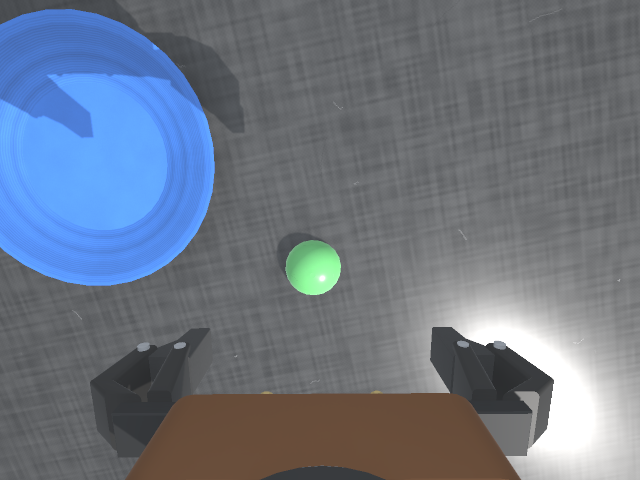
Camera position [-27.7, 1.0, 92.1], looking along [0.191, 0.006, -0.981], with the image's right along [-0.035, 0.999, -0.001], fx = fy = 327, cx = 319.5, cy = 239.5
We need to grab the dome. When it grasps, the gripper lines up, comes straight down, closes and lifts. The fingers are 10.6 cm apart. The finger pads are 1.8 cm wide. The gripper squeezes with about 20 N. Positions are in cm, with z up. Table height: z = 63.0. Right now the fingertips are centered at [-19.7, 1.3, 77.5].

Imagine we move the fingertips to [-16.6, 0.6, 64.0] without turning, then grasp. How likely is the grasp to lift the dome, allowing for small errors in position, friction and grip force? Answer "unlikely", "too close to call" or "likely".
unlikely

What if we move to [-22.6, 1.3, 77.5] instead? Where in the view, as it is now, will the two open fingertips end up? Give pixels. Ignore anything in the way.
[210, 289] and [437, 287]

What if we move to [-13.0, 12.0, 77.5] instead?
[419, 470] and [621, 469]

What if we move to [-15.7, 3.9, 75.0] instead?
[271, 388] and [453, 387]

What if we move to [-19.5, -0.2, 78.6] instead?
[171, 361] and [406, 360]
